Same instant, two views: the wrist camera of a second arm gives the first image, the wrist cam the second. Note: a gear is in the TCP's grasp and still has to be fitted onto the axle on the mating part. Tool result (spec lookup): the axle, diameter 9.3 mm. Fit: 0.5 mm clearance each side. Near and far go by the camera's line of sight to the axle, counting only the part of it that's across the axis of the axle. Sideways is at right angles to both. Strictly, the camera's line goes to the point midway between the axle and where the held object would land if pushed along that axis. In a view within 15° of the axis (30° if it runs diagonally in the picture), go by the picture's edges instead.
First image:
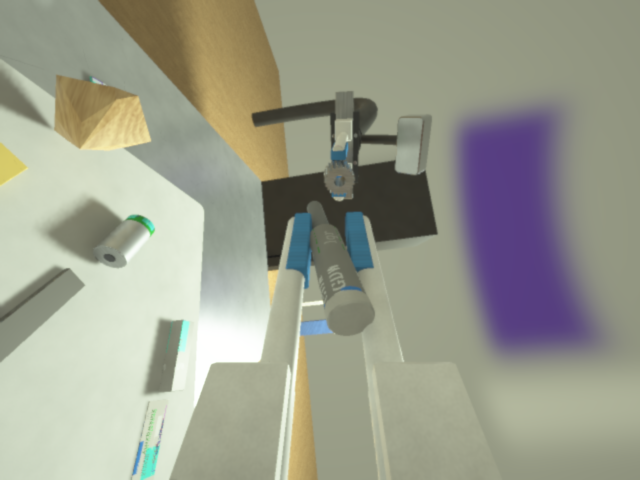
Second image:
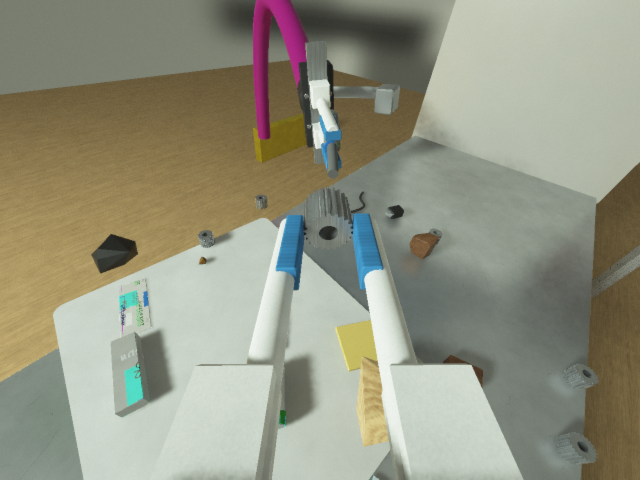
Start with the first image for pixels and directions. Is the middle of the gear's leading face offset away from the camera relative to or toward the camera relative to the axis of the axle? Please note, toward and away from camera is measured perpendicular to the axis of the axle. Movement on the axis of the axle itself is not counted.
Away
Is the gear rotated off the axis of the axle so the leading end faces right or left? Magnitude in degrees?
9 degrees left
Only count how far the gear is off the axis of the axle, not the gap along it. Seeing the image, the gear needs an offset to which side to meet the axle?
The left
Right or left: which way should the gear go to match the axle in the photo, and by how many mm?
Left, 25.3 mm
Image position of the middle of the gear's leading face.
(339, 181)
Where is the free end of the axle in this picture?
(314, 207)
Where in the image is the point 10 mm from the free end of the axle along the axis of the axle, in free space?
(312, 202)
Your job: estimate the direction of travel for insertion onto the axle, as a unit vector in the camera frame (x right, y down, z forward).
[0.15, 0.50, -0.86]
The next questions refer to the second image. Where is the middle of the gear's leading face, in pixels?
(326, 205)
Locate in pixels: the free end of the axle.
(333, 174)
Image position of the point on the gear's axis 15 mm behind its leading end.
(327, 222)
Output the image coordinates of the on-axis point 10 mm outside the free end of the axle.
(333, 182)
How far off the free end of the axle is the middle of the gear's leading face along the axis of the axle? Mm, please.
65.4 mm
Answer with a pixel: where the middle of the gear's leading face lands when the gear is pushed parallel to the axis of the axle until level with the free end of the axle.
(325, 141)
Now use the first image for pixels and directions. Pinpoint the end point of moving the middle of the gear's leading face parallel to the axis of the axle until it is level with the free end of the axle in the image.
(361, 211)
